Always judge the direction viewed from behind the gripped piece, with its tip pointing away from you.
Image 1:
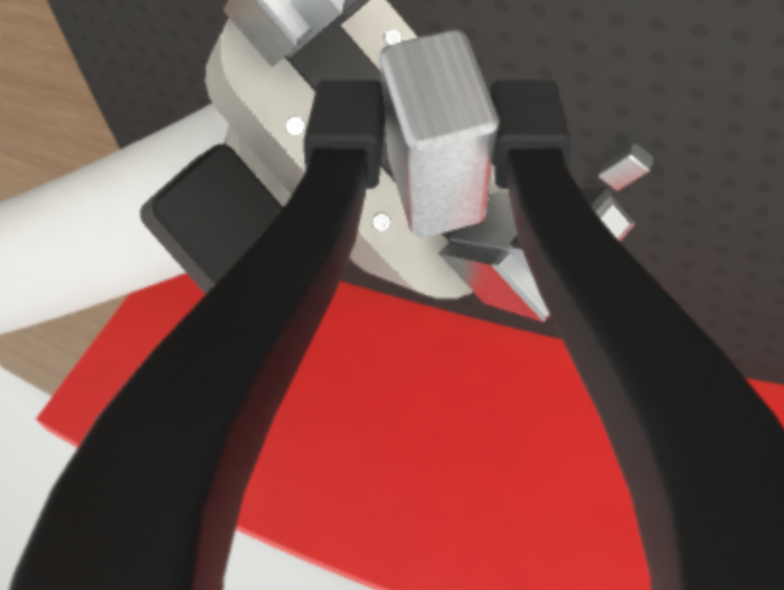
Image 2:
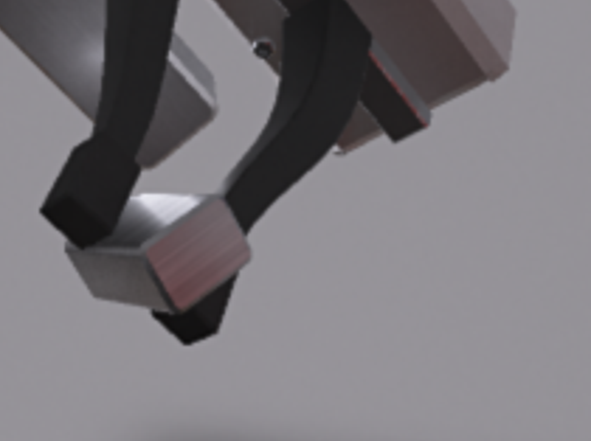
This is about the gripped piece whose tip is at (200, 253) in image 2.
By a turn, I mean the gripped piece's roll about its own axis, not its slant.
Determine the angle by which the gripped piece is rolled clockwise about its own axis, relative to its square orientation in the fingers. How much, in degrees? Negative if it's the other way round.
-16.6
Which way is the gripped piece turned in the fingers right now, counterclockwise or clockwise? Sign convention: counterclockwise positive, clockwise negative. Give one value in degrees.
16.6
